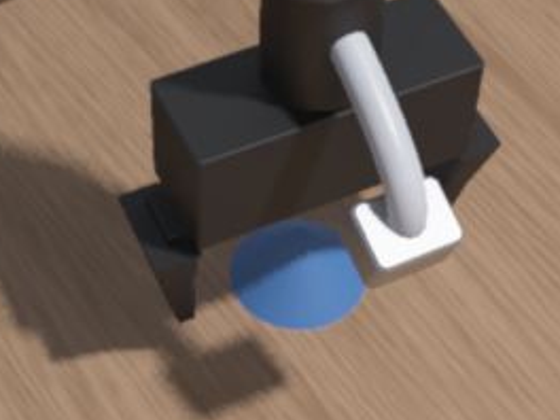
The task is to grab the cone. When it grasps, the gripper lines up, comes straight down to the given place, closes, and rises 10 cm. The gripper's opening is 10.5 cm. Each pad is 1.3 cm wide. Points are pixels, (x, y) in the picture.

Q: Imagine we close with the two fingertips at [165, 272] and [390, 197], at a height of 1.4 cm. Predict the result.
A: It slips out of the fingers as they lift.
